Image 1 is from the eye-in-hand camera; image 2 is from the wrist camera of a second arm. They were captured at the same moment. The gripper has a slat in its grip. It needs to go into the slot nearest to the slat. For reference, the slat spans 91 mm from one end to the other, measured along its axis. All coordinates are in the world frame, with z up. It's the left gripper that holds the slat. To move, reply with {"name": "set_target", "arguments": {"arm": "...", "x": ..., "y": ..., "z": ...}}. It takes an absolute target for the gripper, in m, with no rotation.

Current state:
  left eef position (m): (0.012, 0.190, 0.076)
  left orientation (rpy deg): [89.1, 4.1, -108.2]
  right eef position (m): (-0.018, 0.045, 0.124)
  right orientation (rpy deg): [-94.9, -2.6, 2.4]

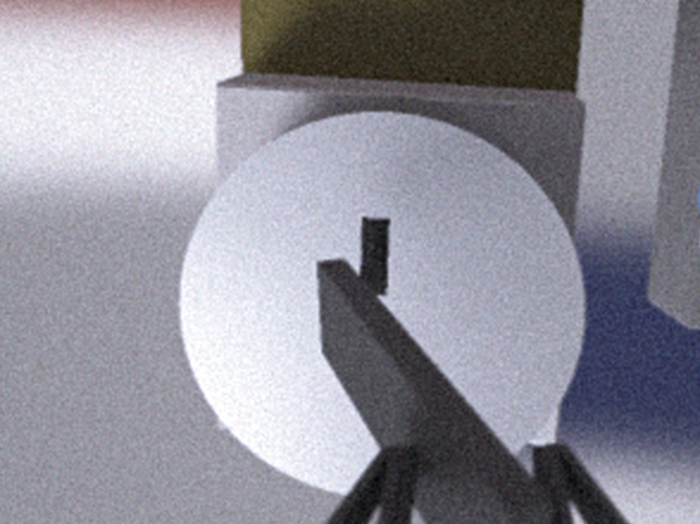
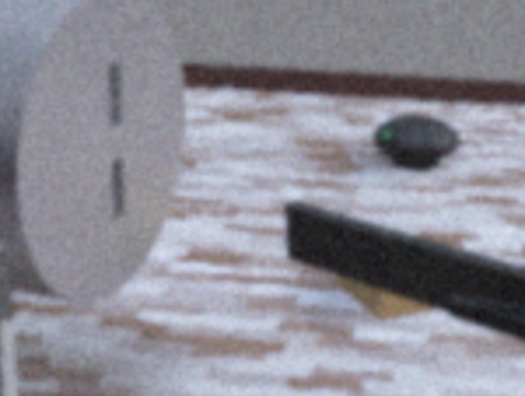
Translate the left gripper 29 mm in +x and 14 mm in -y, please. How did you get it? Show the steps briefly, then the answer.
Now at (0.012, 0.190, 0.076)
Move by (0.029, -0.014, 0.000)
x: 0.012 + 0.029 = 0.041
y: 0.190 - 0.014 = 0.176
z: 0.076 + 0.000 = 0.076
Final answer: {"name": "set_target", "arguments": {"arm": "left", "x": 0.041, "y": 0.176, "z": 0.076}}
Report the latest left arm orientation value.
[89.1, 4.1, -108.2]
